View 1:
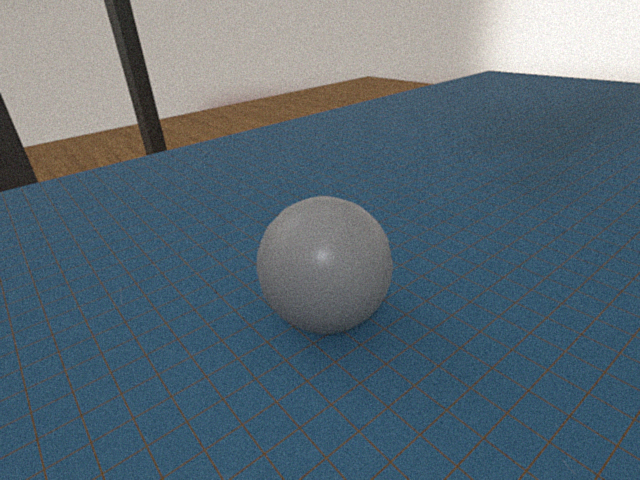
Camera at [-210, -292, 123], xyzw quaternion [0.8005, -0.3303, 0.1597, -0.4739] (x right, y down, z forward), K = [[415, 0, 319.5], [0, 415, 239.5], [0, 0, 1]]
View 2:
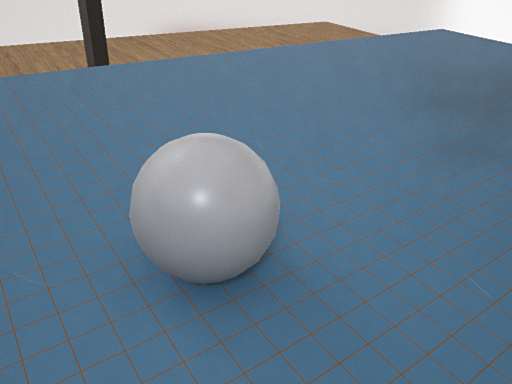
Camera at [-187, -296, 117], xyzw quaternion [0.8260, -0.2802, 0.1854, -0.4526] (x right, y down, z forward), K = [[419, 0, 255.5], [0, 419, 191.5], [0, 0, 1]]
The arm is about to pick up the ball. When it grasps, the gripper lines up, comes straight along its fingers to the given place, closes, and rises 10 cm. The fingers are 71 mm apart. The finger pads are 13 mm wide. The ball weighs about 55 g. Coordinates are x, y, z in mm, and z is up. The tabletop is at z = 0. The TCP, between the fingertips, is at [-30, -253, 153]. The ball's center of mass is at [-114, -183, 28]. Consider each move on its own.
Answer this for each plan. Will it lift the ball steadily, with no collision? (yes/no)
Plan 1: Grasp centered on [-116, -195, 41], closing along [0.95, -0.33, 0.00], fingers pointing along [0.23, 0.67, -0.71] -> no
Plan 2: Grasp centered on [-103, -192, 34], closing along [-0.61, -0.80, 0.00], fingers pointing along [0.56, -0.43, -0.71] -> yes
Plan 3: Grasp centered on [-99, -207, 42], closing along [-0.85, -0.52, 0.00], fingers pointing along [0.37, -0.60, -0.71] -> no
